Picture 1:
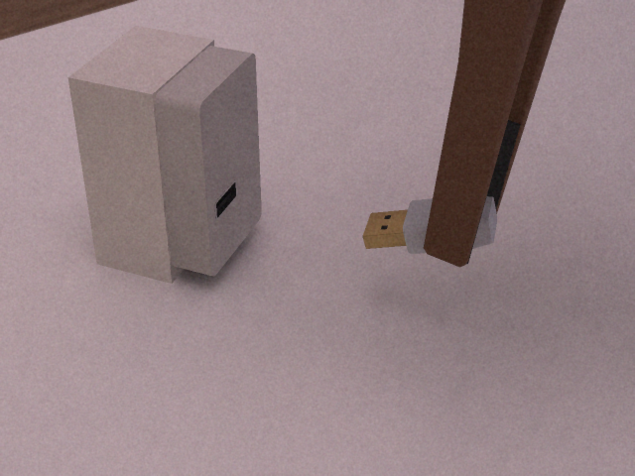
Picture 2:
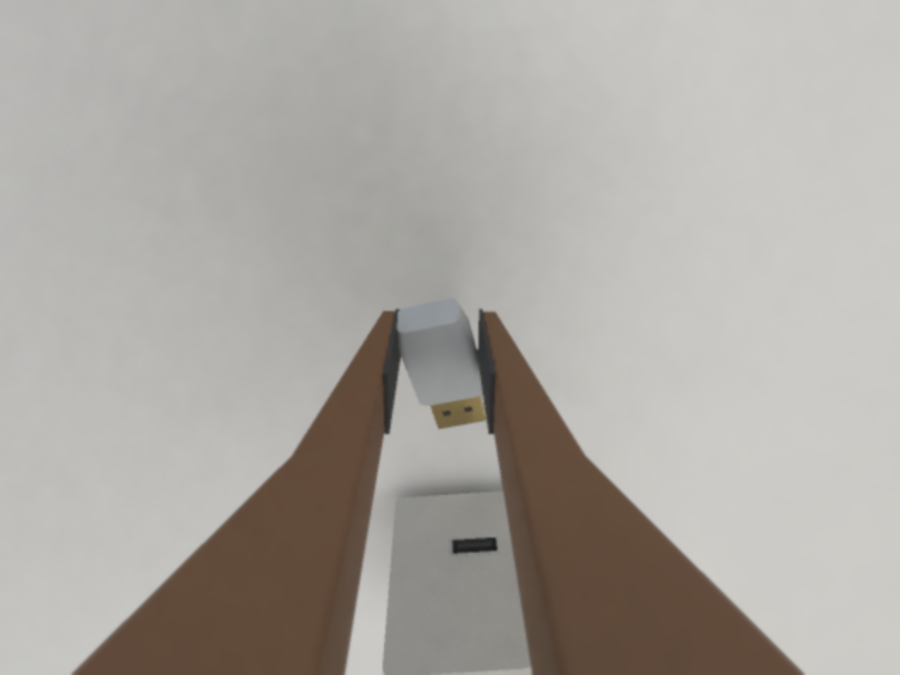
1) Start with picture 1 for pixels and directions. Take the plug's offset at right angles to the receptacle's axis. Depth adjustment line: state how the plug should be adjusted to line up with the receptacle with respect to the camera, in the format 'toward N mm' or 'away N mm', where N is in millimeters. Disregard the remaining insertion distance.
toward 0.9 mm
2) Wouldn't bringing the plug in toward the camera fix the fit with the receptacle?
Yes
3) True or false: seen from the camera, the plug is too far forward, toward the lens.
False
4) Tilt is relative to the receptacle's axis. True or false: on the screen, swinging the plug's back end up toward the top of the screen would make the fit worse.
True
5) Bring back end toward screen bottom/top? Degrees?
Toward screen bottom, 17.3°
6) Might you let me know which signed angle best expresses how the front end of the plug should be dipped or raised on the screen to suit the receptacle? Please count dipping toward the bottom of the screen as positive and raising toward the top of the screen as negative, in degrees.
-17.3°
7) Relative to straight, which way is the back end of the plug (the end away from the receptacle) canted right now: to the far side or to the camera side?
Camera side
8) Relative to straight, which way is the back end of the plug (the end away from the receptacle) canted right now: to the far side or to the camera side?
Camera side
